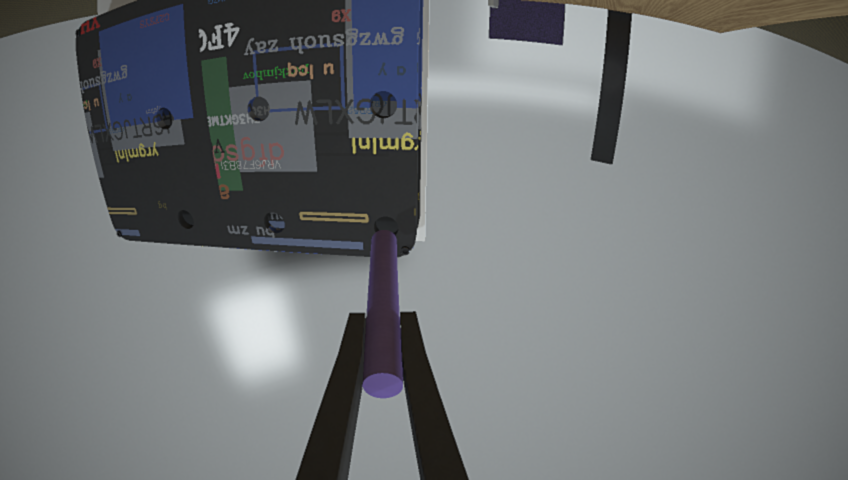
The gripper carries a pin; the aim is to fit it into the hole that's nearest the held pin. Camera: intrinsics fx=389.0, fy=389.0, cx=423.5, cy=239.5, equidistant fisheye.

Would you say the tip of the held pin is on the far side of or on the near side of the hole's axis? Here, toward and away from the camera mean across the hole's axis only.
far side
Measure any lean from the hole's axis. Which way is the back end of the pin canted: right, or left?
It's canted right.
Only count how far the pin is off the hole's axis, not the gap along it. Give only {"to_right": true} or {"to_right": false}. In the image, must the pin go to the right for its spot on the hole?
{"to_right": false}
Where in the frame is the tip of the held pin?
(384, 240)
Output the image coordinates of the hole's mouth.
(386, 227)
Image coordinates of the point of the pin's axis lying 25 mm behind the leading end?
(383, 269)
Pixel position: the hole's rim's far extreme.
(382, 237)
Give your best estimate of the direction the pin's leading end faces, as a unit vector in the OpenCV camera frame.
[-0.08, -0.49, 0.87]
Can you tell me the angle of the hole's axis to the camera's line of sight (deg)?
29
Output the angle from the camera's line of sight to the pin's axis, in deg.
29
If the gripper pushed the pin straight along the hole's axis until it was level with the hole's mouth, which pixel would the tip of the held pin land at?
(386, 233)
